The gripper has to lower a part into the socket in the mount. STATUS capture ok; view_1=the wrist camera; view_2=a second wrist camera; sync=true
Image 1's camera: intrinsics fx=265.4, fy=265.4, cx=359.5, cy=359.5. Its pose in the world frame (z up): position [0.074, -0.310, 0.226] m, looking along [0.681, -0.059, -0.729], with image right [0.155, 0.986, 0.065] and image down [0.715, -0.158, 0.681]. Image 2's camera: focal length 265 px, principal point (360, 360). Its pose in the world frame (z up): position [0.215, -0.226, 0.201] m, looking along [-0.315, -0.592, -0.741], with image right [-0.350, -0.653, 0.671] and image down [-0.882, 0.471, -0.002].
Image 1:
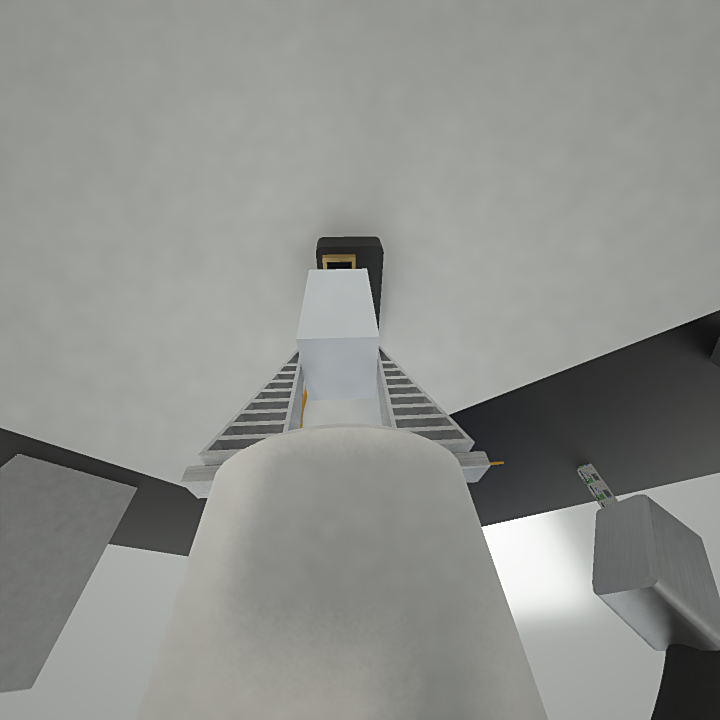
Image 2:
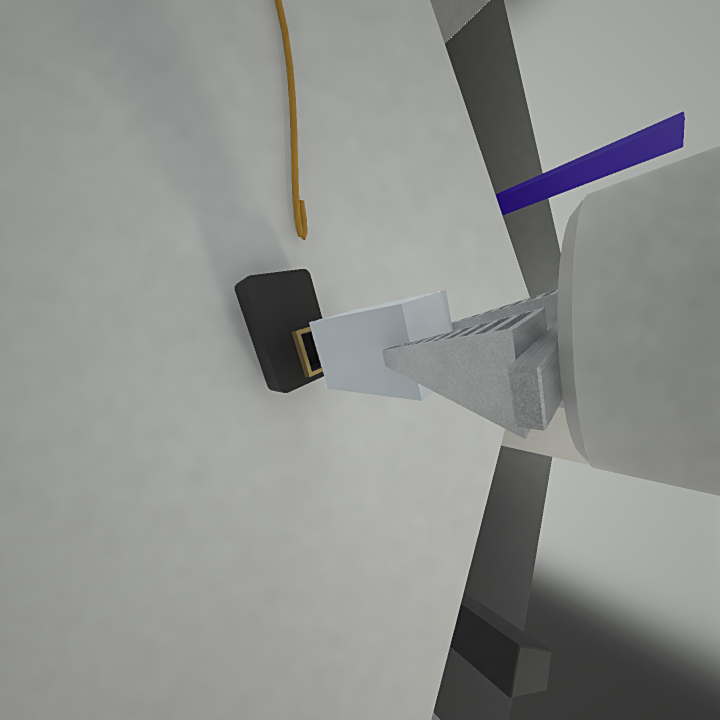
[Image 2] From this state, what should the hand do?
It's lined up and straight, so slide it straight in.
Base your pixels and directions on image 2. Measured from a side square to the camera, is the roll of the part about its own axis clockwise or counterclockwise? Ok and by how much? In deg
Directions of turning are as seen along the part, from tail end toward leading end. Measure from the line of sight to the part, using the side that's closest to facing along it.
14.3° counterclockwise
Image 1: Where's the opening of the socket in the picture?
(340, 280)
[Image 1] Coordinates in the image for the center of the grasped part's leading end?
(339, 287)
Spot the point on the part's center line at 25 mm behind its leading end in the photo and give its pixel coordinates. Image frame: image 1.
(339, 304)
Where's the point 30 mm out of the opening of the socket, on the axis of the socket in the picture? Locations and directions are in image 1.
(340, 299)
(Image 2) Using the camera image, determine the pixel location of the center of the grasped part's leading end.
(325, 348)
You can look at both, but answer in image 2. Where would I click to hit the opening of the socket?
(316, 349)
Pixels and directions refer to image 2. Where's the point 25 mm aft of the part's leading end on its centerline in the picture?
(347, 347)
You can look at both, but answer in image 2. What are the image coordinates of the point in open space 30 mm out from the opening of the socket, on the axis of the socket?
(340, 348)
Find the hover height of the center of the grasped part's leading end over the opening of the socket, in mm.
11.3
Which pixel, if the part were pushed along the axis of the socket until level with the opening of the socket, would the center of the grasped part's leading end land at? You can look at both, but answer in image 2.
(317, 349)
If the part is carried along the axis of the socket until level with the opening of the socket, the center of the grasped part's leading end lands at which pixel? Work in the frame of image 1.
(339, 280)
